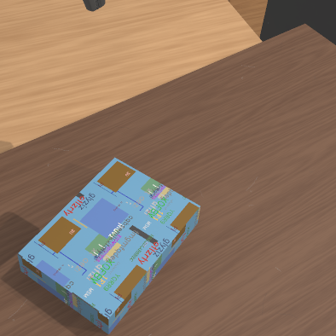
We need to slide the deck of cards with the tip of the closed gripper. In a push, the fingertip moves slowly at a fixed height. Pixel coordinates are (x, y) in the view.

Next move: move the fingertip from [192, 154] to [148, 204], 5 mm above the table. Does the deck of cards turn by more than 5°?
No
